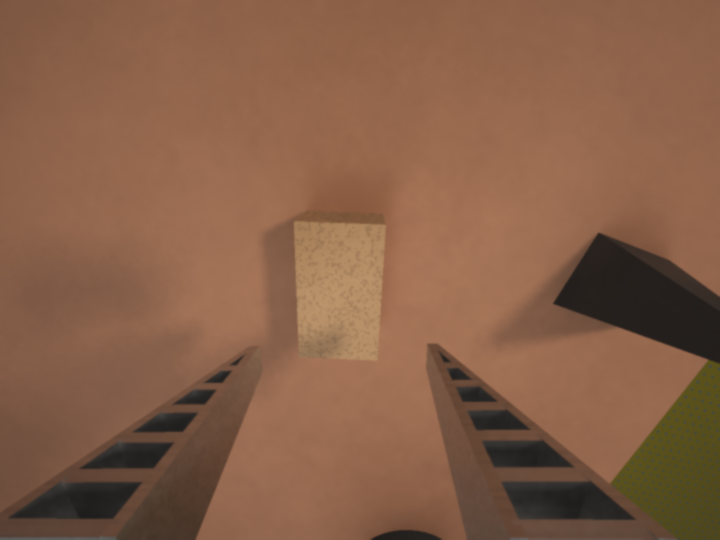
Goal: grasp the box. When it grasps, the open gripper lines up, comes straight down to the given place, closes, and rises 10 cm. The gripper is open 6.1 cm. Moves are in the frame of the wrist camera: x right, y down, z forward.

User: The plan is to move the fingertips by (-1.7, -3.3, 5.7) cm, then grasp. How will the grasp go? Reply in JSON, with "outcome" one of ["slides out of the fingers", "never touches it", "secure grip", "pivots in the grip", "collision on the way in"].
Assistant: {"outcome": "collision on the way in"}

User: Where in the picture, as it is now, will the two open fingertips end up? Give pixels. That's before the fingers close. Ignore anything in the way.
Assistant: (263, 269) and (372, 266)

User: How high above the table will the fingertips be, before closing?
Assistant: 1.3 cm
